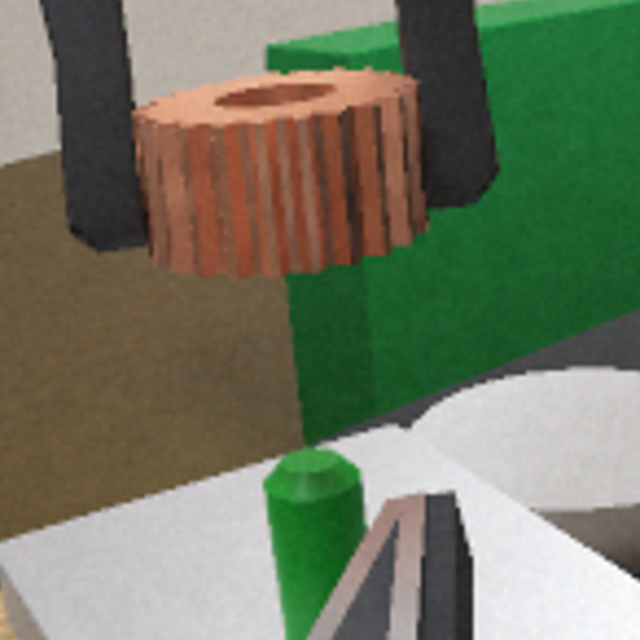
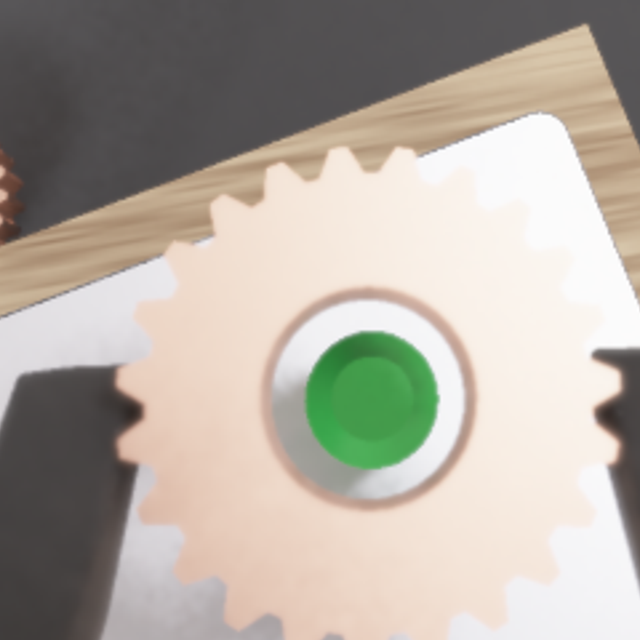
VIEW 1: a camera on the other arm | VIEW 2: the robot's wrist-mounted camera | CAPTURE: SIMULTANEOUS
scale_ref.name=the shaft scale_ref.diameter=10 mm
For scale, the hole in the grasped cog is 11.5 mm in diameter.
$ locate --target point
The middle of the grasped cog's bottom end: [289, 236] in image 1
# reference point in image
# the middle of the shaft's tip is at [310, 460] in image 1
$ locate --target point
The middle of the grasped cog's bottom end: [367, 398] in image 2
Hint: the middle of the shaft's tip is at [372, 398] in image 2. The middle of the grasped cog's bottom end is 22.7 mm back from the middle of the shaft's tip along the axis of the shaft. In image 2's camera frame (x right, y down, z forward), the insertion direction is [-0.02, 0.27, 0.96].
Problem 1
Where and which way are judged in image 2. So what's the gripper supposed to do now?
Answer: It's lined up and straight, so push it straight on.

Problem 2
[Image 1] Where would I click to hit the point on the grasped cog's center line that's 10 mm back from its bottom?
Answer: [278, 131]

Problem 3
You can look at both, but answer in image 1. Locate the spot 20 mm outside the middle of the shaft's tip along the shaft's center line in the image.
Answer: [288, 265]

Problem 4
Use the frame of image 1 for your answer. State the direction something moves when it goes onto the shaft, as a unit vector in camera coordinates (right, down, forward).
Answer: [0.02, 0.91, 0.42]

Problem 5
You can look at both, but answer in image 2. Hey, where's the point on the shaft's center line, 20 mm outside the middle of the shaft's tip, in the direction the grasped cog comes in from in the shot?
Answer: [372, 394]

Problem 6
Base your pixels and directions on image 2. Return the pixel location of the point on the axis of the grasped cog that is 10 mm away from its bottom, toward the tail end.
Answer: [368, 397]

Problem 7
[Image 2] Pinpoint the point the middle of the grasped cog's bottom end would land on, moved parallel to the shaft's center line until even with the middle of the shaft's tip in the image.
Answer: [367, 402]

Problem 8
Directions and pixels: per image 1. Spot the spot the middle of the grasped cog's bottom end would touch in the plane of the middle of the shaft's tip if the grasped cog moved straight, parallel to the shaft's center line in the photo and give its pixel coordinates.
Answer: [313, 458]

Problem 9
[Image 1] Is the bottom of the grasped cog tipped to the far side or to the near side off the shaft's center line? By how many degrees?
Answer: near side, 0.3°

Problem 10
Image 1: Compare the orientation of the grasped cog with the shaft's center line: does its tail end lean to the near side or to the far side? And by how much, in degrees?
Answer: far side, 0.3°
